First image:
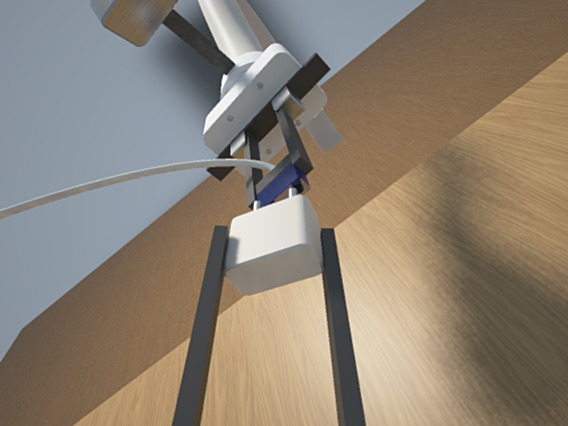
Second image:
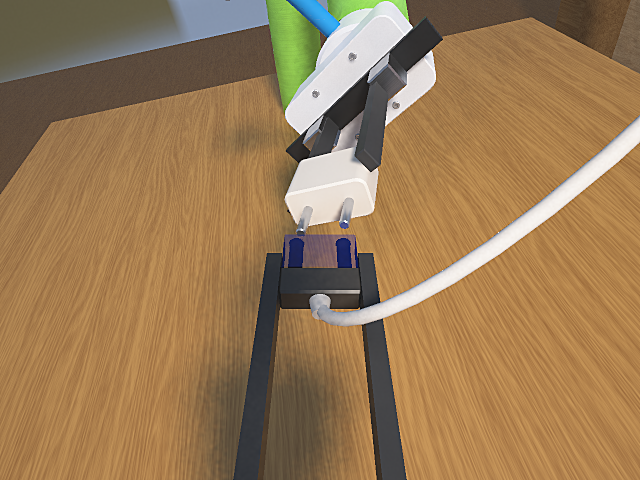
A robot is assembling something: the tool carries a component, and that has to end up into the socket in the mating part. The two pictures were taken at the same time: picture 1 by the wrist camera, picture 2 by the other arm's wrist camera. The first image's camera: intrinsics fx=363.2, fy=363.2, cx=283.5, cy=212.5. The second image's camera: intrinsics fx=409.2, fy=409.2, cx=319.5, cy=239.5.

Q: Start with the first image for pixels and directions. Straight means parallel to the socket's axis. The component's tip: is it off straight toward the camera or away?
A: Toward, by 6°.
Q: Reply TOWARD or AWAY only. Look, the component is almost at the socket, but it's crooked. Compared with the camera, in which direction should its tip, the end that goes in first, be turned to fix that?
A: AWAY
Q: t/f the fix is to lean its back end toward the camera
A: true
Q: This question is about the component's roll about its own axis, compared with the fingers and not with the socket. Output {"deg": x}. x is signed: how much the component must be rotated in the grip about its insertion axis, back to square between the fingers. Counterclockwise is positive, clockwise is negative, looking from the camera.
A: {"deg": -26}
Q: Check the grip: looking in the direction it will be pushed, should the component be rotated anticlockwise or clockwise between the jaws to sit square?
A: It should be rotated clockwise between the jaws.
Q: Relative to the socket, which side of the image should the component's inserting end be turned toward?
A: Left
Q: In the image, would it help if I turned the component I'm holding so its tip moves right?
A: No
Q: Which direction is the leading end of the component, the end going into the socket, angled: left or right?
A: right
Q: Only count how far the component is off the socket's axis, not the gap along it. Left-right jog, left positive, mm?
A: -4.1 mm
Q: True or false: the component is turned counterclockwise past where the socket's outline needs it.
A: False
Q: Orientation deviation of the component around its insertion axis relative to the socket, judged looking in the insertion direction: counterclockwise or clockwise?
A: clockwise
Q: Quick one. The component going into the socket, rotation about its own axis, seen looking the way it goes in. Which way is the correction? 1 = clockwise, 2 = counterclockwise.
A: 2
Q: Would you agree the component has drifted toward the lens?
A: Yes
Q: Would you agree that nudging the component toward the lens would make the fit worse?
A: Yes
